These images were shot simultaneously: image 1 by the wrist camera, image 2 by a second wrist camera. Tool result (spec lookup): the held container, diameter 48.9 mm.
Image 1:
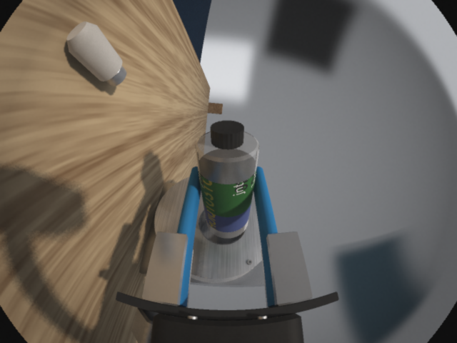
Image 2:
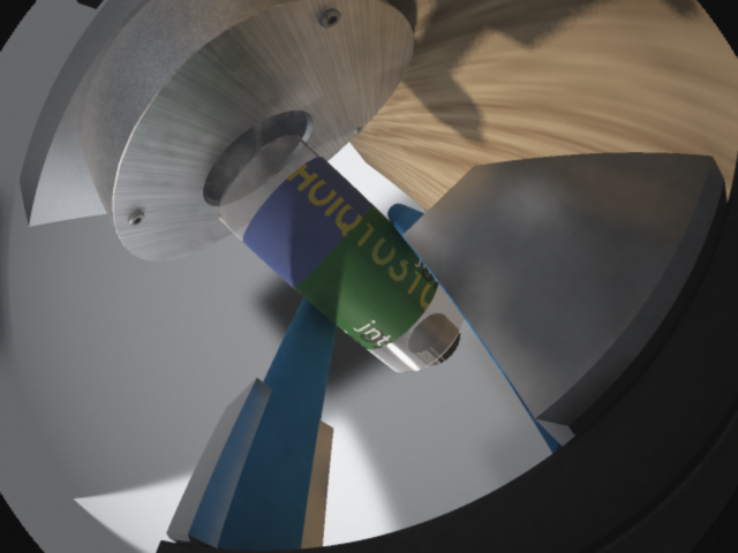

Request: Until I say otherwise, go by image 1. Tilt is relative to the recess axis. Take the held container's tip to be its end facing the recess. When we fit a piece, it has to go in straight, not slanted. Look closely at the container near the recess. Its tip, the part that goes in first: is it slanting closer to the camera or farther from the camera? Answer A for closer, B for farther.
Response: A
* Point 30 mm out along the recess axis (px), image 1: (225, 209)
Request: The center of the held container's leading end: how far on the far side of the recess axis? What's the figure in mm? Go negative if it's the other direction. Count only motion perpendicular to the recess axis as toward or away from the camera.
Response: 1.2
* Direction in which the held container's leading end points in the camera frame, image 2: [-0.71, -0.66, -0.23]
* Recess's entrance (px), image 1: (222, 222)
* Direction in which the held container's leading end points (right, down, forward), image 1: [0.00, 0.78, 0.63]
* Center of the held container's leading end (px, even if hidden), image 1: (227, 221)
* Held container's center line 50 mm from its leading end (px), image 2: (341, 253)
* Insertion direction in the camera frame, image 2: [-0.63, -0.76, -0.17]
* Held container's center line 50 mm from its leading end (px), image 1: (227, 192)
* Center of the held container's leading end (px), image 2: (257, 176)
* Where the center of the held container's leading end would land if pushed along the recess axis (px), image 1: (226, 222)
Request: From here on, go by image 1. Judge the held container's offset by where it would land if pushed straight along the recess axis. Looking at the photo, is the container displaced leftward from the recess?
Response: No
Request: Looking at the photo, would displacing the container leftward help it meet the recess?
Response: Yes
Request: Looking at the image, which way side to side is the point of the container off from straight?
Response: Right
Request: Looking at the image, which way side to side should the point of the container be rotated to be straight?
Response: Left
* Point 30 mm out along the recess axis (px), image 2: (302, 212)
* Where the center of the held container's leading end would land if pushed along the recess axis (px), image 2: (252, 169)
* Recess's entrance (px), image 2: (260, 160)
